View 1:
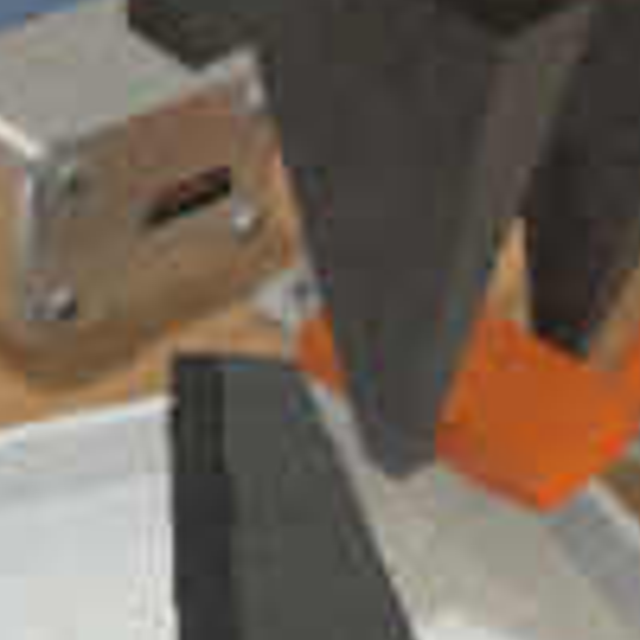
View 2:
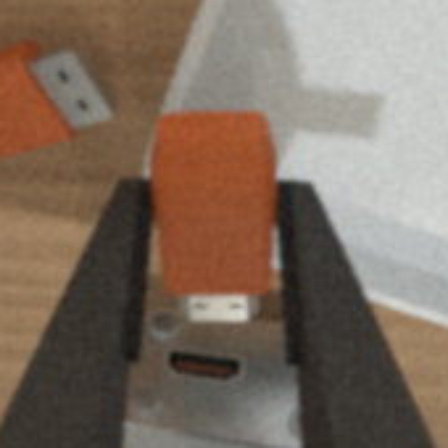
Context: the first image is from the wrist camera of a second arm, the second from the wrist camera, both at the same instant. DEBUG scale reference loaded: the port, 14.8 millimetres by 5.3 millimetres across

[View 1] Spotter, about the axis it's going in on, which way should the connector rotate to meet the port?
Clockwise

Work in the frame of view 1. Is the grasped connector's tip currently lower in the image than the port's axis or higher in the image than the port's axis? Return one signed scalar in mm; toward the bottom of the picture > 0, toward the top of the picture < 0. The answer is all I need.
1.5

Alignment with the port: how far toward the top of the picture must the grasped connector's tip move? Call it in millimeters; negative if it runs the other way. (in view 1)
1.5

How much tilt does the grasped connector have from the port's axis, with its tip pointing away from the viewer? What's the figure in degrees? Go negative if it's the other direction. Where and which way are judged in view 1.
-2

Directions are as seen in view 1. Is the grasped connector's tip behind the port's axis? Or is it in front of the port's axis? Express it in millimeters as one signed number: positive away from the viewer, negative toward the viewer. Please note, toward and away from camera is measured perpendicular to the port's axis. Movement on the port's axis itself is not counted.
-2.7
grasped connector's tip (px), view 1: (293, 277)
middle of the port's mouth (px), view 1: (189, 195)
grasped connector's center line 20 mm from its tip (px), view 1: (424, 359)
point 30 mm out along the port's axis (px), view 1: (369, 309)
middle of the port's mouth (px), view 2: (203, 365)
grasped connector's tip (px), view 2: (218, 310)
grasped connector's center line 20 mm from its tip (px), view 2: (216, 235)
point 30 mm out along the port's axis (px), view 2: (202, 273)
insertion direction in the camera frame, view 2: [0.03, 0.71, 0.71]
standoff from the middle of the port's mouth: 20.8 mm
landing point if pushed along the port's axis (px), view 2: (218, 370)
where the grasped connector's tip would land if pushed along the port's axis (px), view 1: (171, 199)
